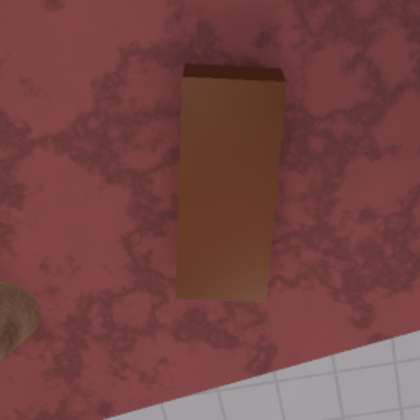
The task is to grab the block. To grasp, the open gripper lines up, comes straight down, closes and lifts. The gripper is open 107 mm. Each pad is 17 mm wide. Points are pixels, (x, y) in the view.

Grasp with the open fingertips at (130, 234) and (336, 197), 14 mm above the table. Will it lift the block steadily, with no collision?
Yes.
